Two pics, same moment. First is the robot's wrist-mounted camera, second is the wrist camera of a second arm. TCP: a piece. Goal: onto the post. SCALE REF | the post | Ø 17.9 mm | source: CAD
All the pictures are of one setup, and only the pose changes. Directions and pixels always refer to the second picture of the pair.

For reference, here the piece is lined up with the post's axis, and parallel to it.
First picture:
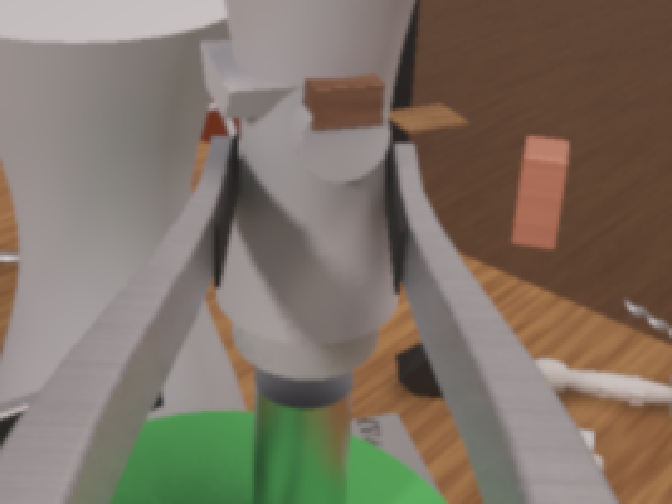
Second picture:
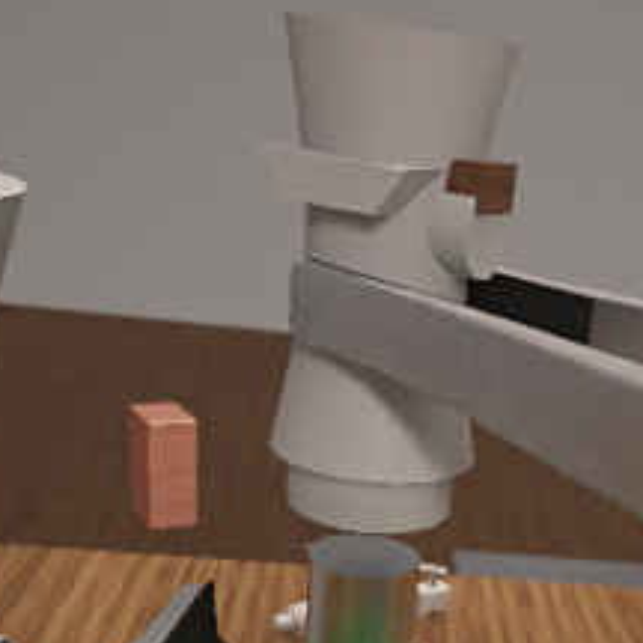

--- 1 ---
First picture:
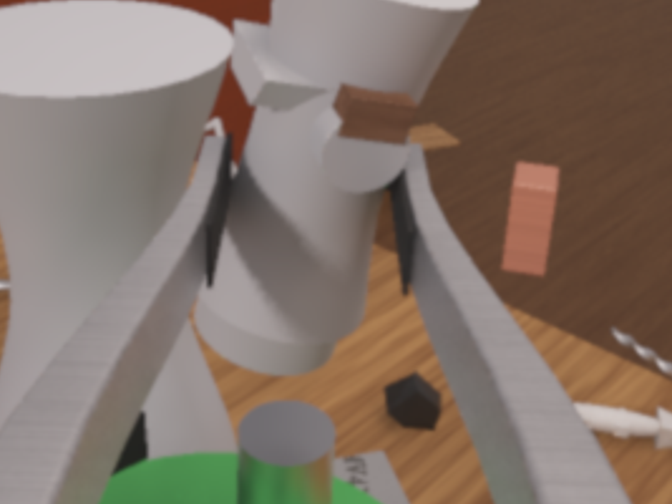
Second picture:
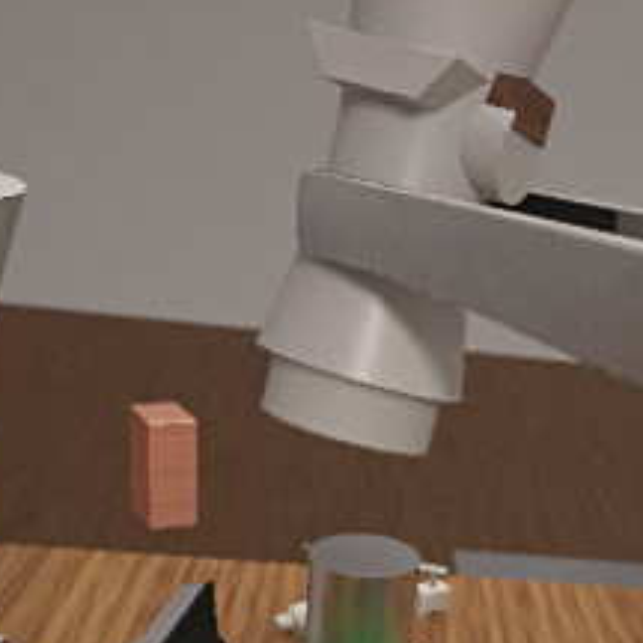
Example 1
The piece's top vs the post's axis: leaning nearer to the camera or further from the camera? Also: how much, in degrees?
9° further
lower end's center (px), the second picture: (345, 429)
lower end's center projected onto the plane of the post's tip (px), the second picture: (337, 557)

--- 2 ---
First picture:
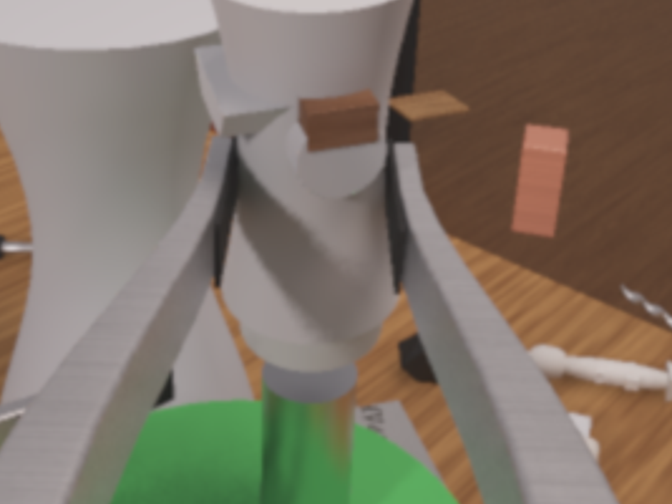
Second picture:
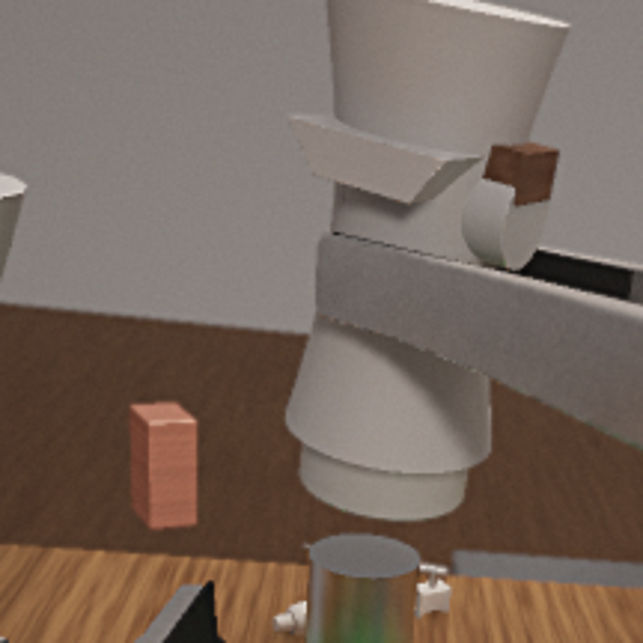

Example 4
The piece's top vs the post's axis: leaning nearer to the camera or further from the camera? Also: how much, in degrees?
5° nearer
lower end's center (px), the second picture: (382, 483)
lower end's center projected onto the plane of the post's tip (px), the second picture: (376, 561)
